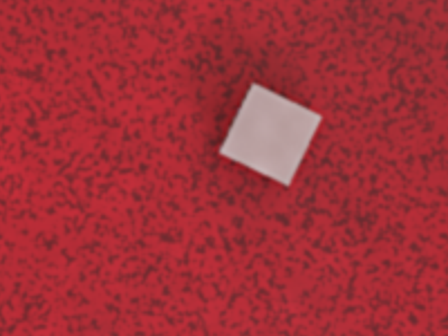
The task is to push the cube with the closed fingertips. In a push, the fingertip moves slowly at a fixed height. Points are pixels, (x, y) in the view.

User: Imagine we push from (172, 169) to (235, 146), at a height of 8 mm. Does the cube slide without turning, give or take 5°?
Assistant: Yes.

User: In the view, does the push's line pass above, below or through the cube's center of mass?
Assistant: Through it

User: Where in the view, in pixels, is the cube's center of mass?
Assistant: (268, 134)

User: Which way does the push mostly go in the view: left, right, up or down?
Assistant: right
